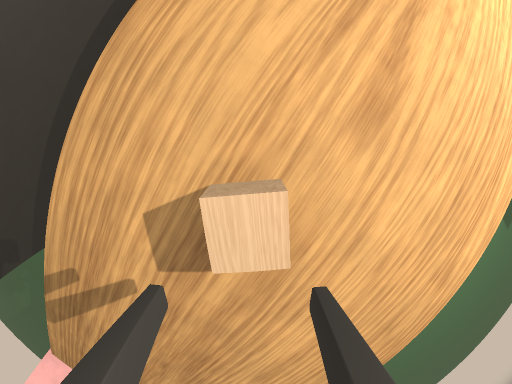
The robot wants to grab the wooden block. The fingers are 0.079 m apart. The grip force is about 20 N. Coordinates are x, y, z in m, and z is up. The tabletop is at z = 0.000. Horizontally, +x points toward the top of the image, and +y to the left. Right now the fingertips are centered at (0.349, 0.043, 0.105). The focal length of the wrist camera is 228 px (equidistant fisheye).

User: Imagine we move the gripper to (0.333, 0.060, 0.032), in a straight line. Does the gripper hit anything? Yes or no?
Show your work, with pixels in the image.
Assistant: Path of the gripper's tip: (236, 300) to (222, 256)
Height above the table: 0.105 m to 0.032 m
After 0.064 m, a finger hits the wooden block at (275, 253).
Answer: Yes

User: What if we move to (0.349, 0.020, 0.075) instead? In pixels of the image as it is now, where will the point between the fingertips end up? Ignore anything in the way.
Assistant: (274, 269)

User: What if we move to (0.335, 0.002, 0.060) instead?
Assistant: (296, 272)

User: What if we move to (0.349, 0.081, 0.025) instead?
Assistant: (197, 235)

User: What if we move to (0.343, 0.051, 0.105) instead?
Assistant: (221, 307)

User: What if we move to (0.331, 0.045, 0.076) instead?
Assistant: (237, 292)

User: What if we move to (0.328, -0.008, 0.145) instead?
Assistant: (342, 375)
